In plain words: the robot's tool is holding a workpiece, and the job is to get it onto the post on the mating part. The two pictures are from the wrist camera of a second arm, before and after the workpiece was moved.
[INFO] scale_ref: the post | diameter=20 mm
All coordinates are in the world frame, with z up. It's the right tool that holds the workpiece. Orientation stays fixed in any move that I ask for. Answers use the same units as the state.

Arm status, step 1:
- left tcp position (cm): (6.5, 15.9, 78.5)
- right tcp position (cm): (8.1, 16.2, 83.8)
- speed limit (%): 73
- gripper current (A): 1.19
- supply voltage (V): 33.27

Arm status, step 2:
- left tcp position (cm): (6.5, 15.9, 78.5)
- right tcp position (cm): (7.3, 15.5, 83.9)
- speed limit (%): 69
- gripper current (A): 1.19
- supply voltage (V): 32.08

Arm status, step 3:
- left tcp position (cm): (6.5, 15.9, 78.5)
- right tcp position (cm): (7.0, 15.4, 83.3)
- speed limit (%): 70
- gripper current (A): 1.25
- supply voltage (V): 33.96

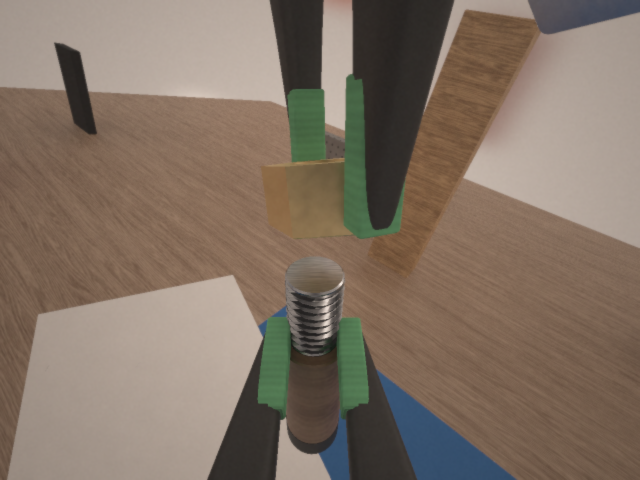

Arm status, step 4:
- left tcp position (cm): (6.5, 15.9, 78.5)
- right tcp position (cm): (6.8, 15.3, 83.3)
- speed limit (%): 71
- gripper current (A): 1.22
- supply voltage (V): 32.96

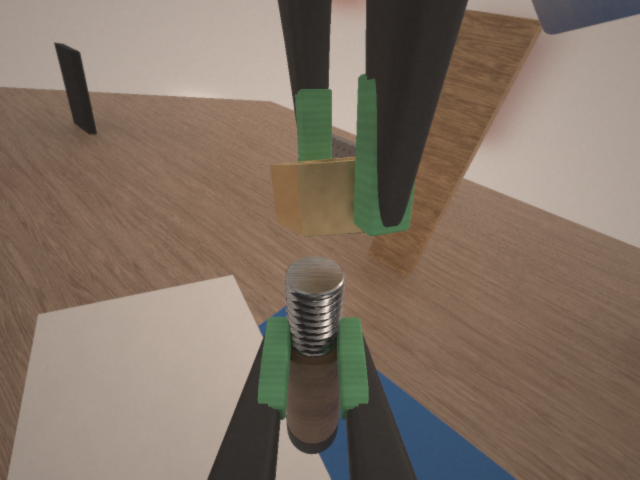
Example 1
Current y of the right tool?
15.3 cm

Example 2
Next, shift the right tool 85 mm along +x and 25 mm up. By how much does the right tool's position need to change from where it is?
(8.5, 0.0, 2.5)
